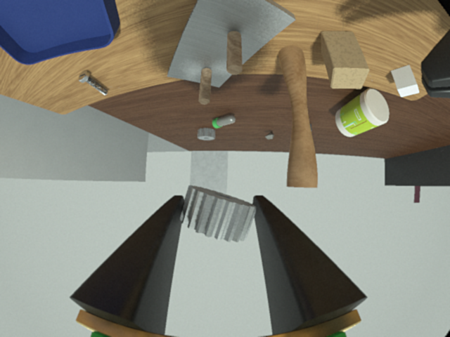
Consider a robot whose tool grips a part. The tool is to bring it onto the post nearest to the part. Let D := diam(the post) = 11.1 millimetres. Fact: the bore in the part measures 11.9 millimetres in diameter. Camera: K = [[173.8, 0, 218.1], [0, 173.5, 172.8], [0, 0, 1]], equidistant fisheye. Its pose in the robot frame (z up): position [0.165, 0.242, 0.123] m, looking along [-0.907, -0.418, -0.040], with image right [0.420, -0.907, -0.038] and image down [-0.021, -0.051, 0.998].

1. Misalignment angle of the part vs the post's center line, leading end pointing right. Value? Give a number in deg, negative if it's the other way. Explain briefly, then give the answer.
Leading end at (223, 195)
20 mm back along its center line: (213, 226)
If it were straight, that would be at (221, 227)
The difference has a component of 8.6 px left
At about 1.63 px/mm, that's 8.6 / 1.63 = 5.3 mm
Its rear end leans asin(5.3 / 20) = 15° that way, so its leading end points right
Answer: 15

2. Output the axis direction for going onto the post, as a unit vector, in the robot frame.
[0.00, 0.00, -1.00]

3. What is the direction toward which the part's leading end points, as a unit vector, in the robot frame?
[0.12, -0.24, -0.96]

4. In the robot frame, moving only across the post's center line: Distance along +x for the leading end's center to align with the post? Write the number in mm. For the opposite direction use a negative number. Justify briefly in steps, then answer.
Move right ≈ 5.1 mm, along [0.47, -0.88, 0.00]
Move farther from the camera ≈ -2.5 mm, along [-0.88, -0.47, 0.00]
x: 5.1 × 0.47 + -2.5 × -0.88 = 4.6 mm
Answer: 4.6

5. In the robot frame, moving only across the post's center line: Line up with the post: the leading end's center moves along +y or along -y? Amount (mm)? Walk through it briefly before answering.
Move right ≈ 5.1 mm, along [0.47, -0.88, 0.00]
Move farther from the camera ≈ -2.5 mm, along [-0.88, -0.47, 0.00]
y: 5.1 × -0.88 + -2.5 × -0.47 = -3.3 mm
Answer: -y, 3.3 mm

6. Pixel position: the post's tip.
(234, 72)

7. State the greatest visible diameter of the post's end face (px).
10 px

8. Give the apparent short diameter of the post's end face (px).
6 px

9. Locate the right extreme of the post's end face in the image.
(239, 72)

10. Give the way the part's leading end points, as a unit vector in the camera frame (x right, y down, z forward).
[0.30, -0.95, 0.03]

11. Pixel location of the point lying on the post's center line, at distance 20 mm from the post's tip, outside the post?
(234, 96)

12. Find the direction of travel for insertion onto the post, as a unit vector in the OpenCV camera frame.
[0.04, -1.00, 0.04]

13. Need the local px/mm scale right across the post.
1.5

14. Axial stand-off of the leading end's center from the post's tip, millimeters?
82.9 mm

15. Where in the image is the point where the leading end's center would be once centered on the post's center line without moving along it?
(231, 196)

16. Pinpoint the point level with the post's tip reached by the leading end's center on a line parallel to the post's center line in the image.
(227, 73)
